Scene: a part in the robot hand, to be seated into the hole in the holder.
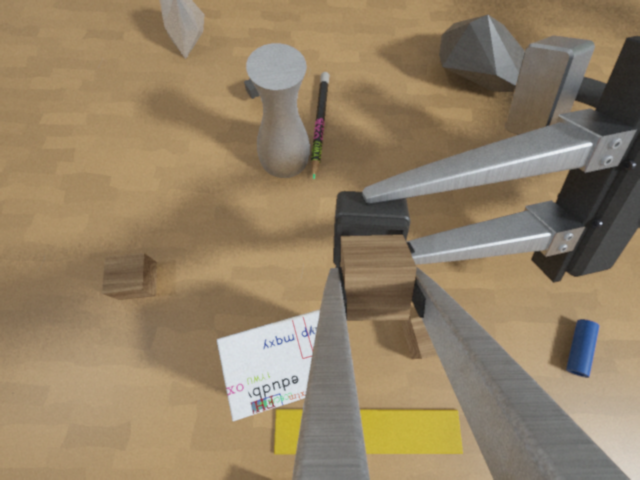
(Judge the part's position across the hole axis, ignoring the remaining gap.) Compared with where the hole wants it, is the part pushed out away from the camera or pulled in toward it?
Pulled in

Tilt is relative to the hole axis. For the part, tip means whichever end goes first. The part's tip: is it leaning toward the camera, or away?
away

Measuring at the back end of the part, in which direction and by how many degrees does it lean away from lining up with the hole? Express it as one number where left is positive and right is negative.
-6.7°

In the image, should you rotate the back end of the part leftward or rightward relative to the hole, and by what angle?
Leftward, 6.7°

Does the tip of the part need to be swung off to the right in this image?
Yes.
